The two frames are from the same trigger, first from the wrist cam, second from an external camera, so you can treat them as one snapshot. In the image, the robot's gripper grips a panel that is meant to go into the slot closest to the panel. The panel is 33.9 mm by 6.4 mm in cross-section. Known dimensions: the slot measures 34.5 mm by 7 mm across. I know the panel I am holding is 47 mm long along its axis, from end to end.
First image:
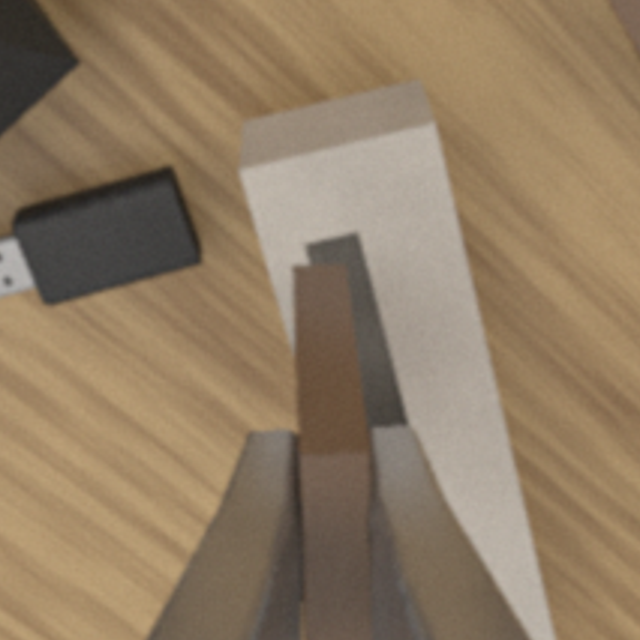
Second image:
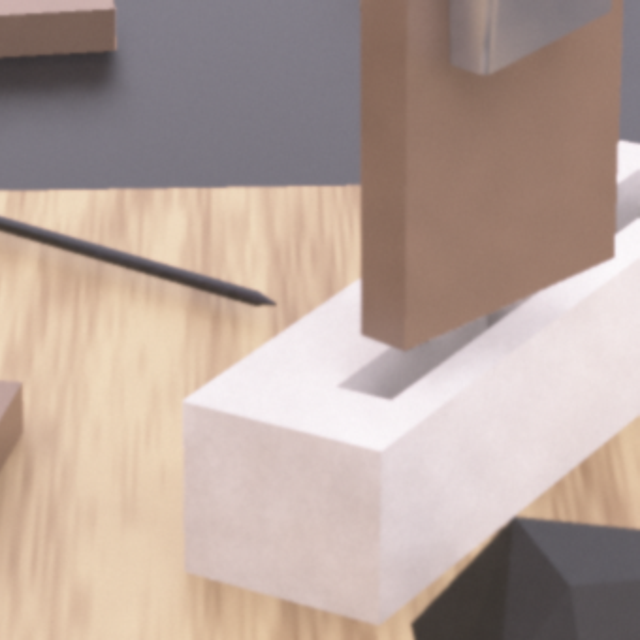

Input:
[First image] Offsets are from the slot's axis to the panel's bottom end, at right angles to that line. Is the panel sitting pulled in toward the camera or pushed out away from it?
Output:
Pushed out away from the camera, 0.9 mm.
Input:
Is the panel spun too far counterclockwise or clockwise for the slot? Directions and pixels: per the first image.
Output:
Clockwise
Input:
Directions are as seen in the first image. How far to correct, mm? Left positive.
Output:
-5.7 mm
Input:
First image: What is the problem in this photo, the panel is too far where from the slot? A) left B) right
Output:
A
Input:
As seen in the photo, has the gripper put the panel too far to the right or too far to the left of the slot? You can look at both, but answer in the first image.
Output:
It has put it too far to the left.
